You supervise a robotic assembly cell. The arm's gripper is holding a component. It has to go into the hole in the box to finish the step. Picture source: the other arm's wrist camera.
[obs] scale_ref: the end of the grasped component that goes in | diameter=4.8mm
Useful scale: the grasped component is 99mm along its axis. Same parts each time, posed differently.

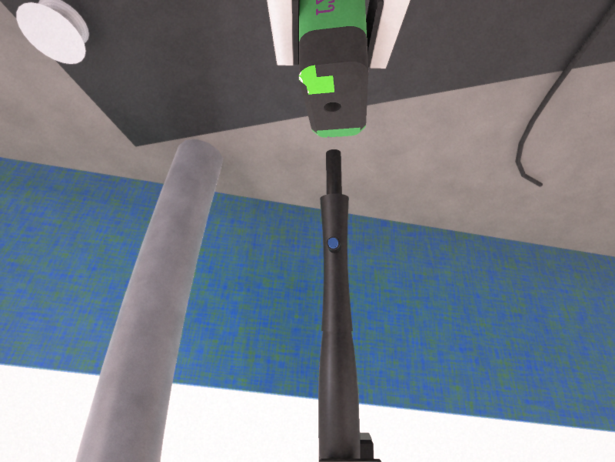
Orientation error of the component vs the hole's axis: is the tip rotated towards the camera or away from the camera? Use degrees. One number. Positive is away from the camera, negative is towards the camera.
0
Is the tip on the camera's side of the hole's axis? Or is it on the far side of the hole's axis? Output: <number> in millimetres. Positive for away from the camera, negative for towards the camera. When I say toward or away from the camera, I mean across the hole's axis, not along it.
0.0
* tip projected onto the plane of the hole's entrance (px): (332, 107)
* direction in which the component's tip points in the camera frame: [0.00, -0.97, 0.23]

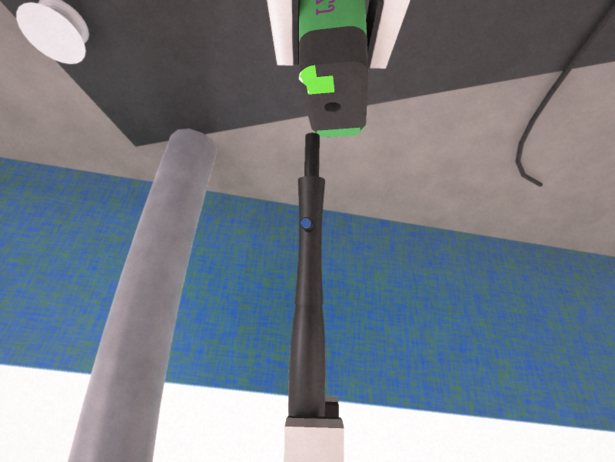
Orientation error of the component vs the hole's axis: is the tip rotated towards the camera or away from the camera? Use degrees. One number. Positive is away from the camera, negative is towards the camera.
-4
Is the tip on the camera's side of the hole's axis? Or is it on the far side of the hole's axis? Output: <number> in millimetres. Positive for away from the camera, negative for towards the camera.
+2.3
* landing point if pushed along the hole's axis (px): (312, 112)
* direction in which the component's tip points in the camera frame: [0.02, -0.99, 0.16]

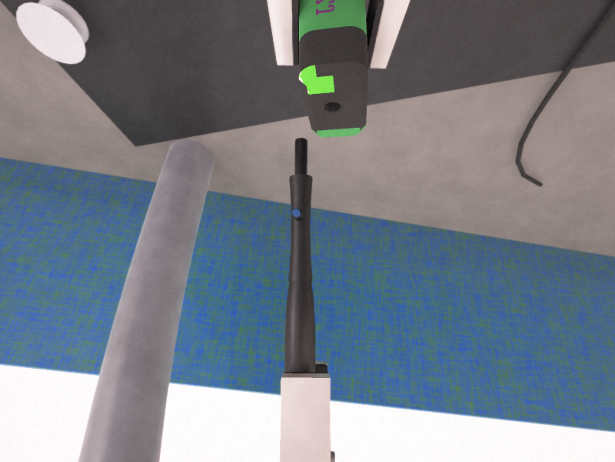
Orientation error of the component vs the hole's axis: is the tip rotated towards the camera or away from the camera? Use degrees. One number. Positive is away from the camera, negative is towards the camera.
-3
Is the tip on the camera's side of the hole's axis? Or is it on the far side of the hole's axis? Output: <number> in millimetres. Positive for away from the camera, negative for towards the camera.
+21.2
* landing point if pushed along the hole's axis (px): (301, 139)
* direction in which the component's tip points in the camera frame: [0.00, -0.98, 0.17]
